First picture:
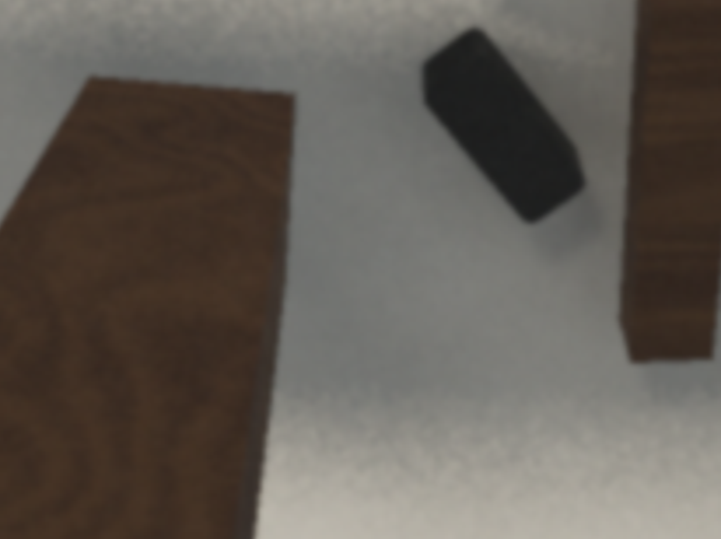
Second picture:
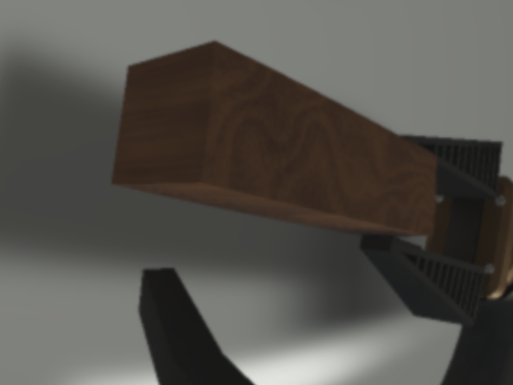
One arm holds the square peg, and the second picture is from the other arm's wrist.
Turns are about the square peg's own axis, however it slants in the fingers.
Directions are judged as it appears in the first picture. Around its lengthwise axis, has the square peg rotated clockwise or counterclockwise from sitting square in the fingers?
clockwise
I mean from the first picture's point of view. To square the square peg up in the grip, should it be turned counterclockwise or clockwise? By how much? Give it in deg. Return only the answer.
6° counterclockwise
